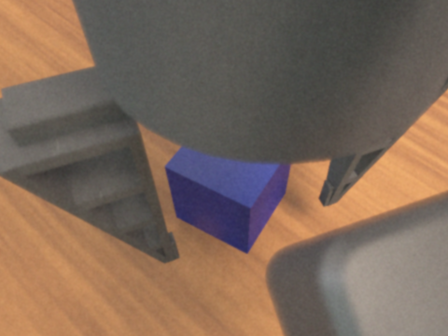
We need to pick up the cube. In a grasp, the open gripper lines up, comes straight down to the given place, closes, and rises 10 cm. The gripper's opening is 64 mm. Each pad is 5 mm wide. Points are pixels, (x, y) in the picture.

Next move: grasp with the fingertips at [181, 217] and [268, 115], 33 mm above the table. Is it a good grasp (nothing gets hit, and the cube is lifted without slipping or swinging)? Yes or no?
Yes
